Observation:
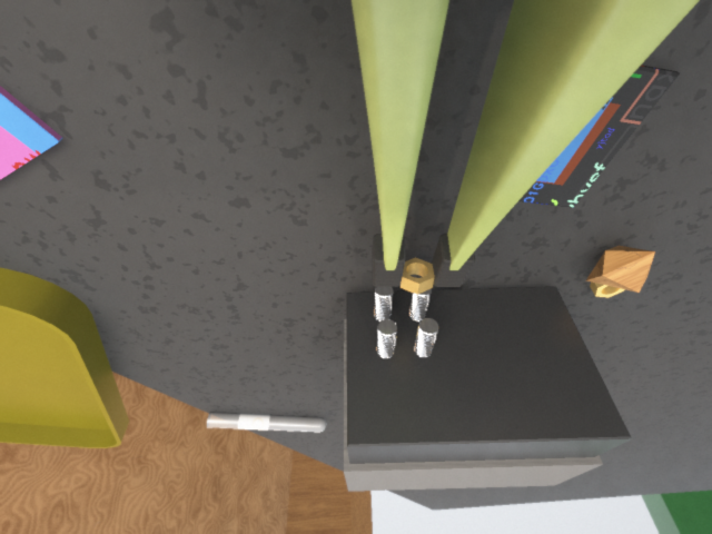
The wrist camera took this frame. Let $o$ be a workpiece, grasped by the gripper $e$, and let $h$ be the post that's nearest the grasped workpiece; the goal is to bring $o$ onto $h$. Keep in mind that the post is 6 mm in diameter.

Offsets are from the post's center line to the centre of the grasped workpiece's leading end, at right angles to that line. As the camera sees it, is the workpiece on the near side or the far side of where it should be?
the near side
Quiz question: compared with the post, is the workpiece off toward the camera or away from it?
Toward it
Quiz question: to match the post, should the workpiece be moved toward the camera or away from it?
Away from it
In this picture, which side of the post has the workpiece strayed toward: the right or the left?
It has strayed toward the left.
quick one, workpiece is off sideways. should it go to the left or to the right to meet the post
to the right
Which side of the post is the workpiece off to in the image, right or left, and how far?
Left, 2.5 mm
